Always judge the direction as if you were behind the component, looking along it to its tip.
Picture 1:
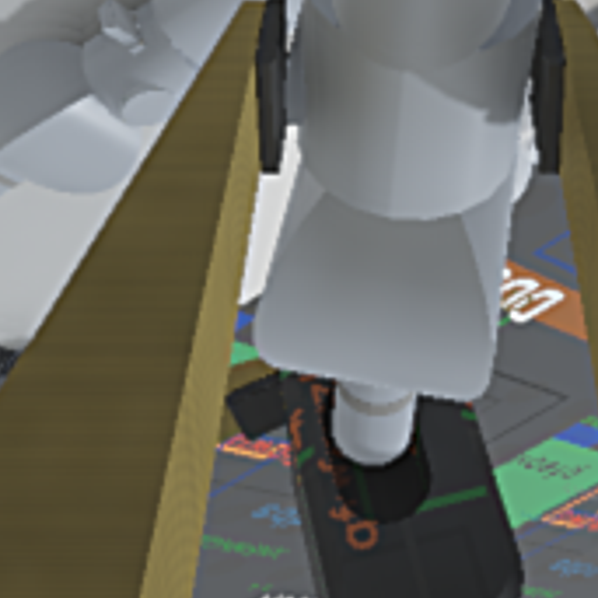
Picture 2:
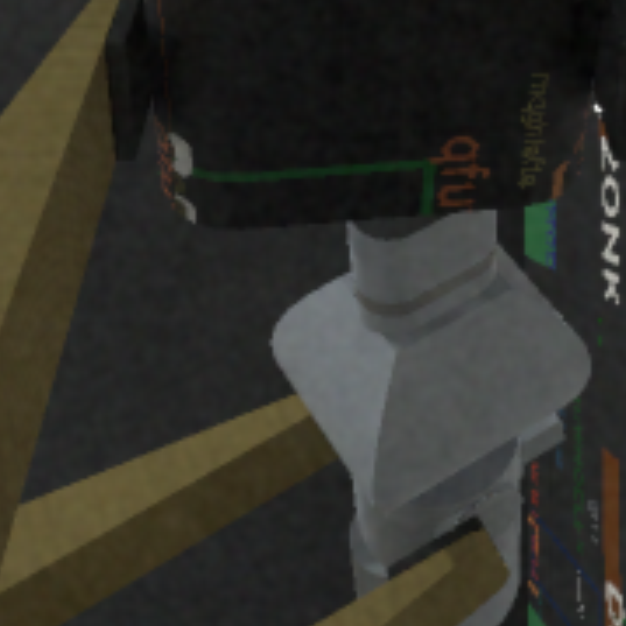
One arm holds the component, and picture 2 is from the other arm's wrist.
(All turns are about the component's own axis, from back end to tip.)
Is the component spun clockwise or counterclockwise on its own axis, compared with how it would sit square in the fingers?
clockwise

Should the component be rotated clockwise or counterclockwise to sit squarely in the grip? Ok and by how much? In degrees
counterclockwise, 9 deg
